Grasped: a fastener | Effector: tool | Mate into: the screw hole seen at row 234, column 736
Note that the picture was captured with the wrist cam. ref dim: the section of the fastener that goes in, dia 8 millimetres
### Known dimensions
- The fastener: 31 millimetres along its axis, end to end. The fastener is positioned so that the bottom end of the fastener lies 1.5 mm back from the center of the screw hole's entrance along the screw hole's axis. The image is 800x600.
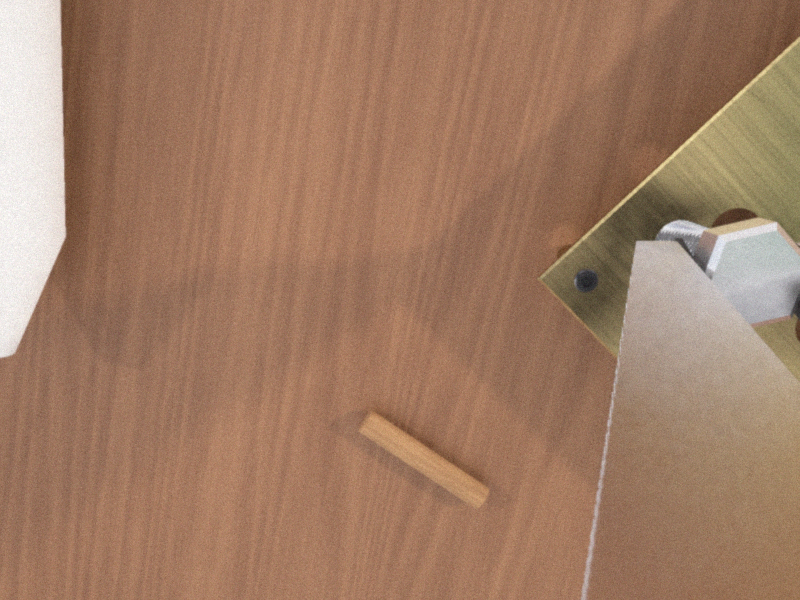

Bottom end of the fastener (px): (678, 244)
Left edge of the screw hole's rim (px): (709, 234)
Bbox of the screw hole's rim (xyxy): [709, 208, 763, 260]
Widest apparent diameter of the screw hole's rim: 56 px
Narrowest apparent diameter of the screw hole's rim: 51 px
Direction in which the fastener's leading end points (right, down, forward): [0.00, -0.20, 0.98]
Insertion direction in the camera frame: [0.04, -0.25, 0.97]
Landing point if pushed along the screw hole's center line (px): (675, 243)
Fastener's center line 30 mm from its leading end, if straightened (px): (742, 290)
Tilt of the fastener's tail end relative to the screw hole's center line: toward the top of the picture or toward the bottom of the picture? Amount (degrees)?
Up, 3°
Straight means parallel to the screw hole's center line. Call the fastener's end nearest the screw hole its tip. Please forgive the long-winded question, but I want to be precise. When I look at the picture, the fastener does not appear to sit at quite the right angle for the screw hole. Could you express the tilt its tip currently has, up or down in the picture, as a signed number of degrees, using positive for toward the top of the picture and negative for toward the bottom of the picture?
-3°
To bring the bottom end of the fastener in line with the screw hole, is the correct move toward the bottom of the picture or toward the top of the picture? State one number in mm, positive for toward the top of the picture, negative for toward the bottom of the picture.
1.4
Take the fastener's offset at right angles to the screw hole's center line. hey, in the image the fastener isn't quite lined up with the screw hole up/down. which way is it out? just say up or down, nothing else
down
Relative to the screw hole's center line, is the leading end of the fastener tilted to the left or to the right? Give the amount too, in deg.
Left, 2°
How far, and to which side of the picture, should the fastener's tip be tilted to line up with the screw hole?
2° to the right
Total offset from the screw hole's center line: 9.6 mm
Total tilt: 4°
